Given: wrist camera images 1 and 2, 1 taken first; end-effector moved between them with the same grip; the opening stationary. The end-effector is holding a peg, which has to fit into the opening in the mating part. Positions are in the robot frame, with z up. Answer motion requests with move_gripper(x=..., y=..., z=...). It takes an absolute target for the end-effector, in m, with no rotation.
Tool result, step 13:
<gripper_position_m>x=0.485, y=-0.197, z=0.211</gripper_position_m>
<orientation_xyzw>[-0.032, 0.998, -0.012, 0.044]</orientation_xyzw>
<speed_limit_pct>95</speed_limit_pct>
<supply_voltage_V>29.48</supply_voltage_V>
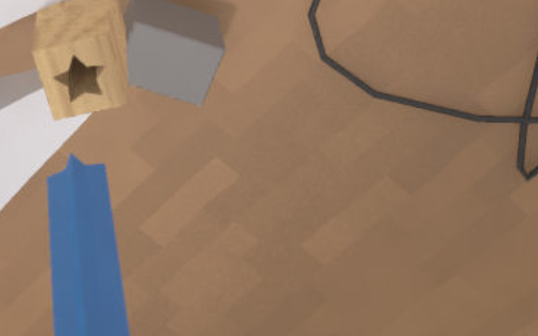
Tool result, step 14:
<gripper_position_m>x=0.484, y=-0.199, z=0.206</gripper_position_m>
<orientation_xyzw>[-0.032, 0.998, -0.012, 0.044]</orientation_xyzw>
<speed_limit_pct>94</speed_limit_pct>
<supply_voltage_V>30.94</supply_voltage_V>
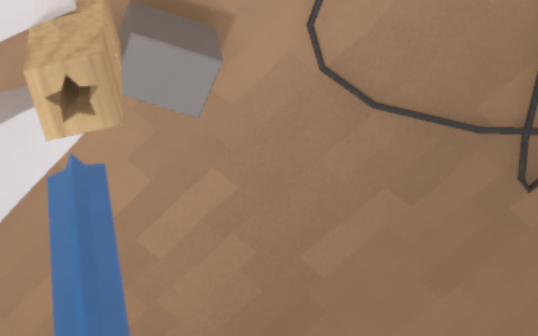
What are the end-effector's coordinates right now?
x=0.484, y=-0.199, z=0.206
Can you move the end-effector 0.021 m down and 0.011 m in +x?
move_gripper(x=0.495, y=-0.199, z=0.185)
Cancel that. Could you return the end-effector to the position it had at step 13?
move_gripper(x=0.485, y=-0.197, z=0.211)
